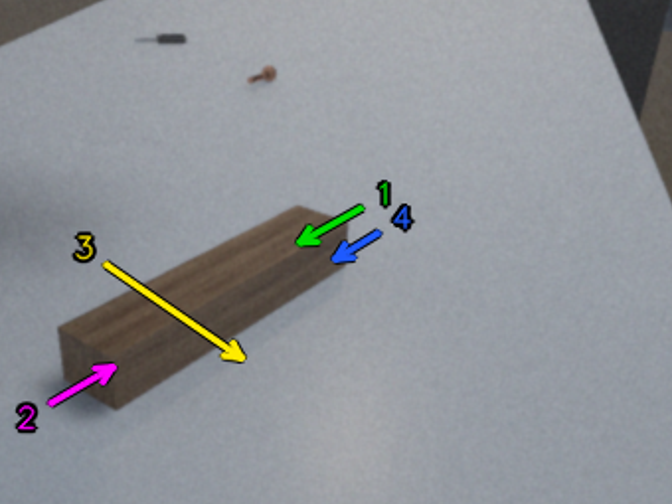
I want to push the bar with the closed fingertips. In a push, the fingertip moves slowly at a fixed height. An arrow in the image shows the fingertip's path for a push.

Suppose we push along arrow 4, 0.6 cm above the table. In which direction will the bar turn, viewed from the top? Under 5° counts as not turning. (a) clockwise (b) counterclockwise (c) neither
c
